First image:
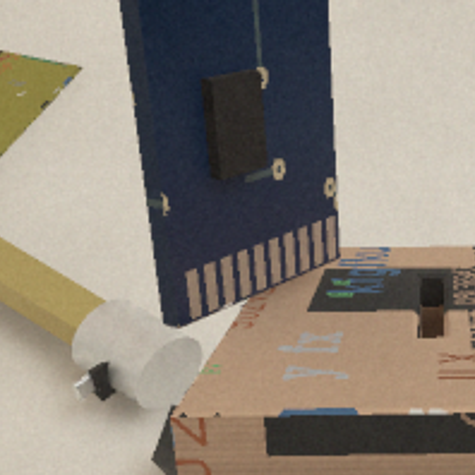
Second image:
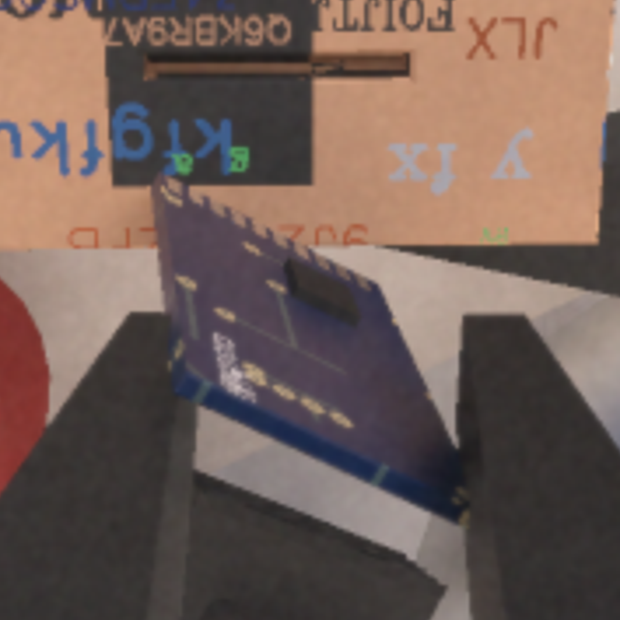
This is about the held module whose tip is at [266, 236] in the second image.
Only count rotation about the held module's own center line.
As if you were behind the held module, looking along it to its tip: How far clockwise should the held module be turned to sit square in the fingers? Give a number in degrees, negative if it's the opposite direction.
-30

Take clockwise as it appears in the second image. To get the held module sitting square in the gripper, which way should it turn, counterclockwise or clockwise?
Counterclockwise

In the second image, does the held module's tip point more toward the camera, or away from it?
Away
